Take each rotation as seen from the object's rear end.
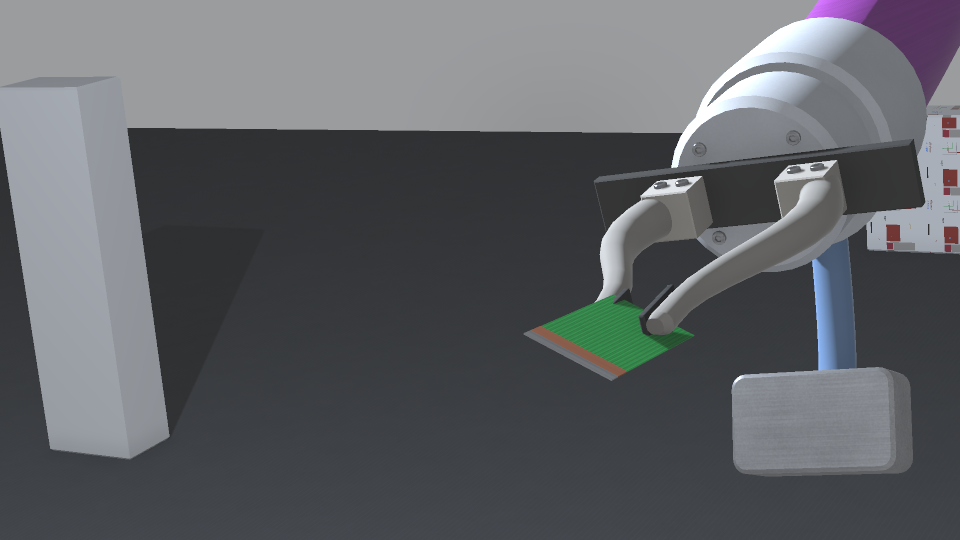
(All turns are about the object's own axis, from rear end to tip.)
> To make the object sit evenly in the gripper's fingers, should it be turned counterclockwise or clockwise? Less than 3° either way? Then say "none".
clockwise
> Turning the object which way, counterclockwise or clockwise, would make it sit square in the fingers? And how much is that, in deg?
clockwise, 31°
